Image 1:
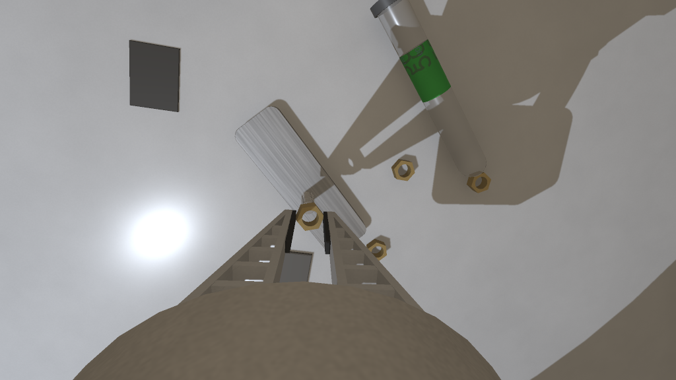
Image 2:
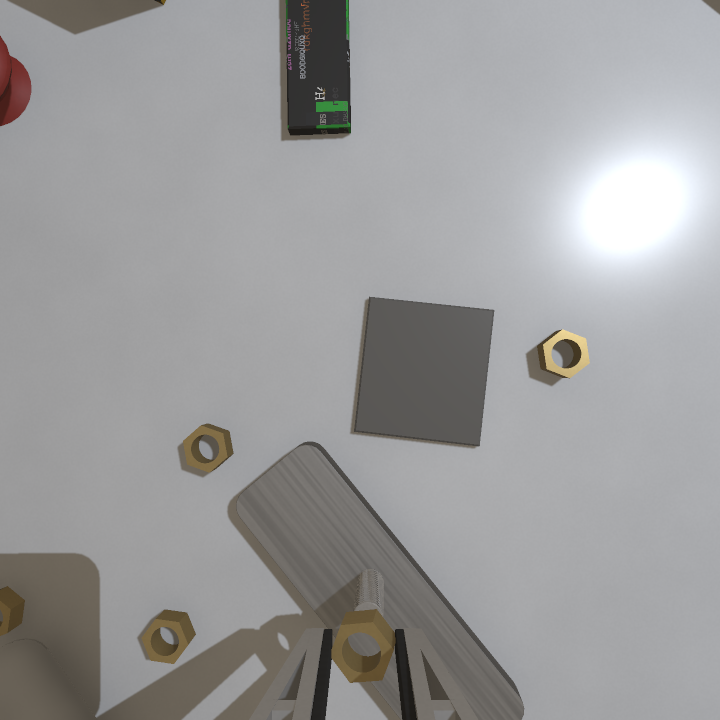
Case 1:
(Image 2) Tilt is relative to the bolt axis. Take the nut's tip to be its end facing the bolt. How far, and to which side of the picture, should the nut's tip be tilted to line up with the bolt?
6° to the left

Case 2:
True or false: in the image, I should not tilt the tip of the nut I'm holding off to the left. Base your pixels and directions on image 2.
False
